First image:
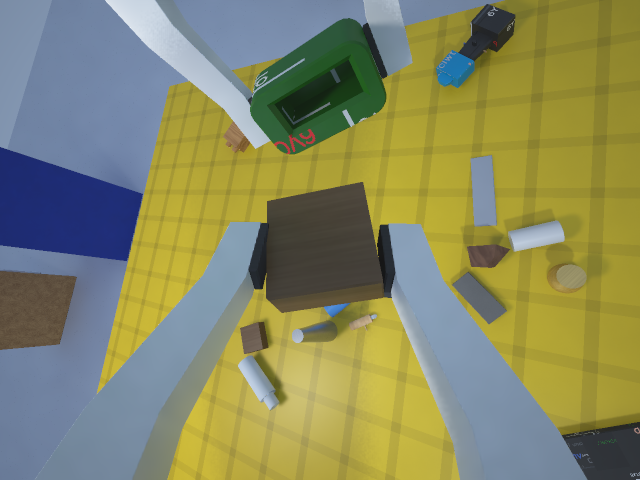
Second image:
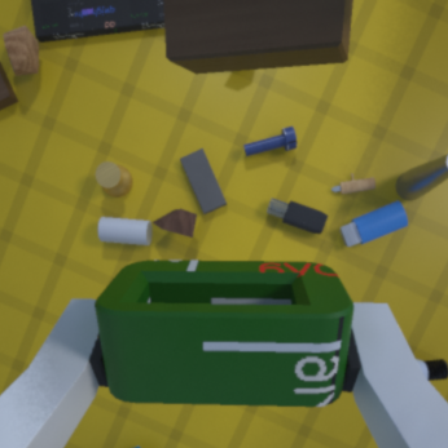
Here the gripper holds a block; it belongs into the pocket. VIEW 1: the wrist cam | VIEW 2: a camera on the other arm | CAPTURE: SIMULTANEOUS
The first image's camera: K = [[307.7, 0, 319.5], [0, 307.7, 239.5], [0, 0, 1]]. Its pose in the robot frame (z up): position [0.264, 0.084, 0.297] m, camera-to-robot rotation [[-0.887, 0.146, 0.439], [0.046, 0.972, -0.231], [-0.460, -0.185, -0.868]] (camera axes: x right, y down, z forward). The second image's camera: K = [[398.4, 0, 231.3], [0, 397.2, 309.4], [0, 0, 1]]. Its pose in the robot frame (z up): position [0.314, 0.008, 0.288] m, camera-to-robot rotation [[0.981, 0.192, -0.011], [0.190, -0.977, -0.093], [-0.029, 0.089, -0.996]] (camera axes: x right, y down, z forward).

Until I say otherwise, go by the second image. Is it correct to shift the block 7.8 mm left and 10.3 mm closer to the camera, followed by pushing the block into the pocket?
No. Tilt the block's back end 6 degrees closer to the camera, pivoting on its leading end. Turn it 18 degrees counterclockwise, as seen from its back end. Then make that move, and guide it straight in.

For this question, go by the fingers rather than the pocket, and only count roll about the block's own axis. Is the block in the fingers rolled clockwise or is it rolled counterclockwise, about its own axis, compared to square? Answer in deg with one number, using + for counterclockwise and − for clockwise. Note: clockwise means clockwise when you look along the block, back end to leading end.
10
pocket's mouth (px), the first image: [318, 100]
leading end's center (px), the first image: [318, 202]
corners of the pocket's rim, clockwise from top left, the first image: [273, 107], [349, 62], [364, 94], [293, 132]
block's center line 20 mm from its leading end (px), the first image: [323, 253]
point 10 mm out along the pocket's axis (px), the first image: [319, 115]
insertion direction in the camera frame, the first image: [-0.03, -0.80, 0.60]
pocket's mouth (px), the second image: [217, 286]
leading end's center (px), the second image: [257, 62]
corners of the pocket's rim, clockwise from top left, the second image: [147, 273], [292, 275], [298, 300], [132, 298]
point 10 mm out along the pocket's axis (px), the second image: [216, 239]
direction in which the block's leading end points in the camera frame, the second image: [0.00, 0.94, 0.34]
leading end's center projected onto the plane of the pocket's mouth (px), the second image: [252, 269]
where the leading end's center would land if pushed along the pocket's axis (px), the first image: [315, 130]
